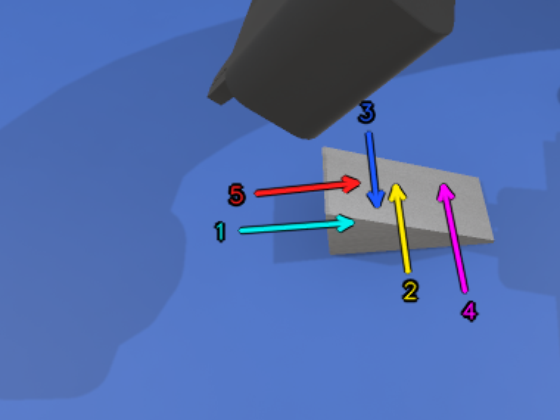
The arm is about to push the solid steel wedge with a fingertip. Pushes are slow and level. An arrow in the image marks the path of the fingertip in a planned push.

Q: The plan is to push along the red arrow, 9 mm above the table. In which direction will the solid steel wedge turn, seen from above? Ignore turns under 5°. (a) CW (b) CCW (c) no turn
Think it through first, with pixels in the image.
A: The push goes from [257, 193] to [356, 183].
In the image, it goes mostly right.
The center of mass is at [384, 204]. Projected to the push's height, it's at [384, 209].
The push's line passes above the center of mass.
Pushing right, above the center of mass, turns it clockwise.
Answer: a
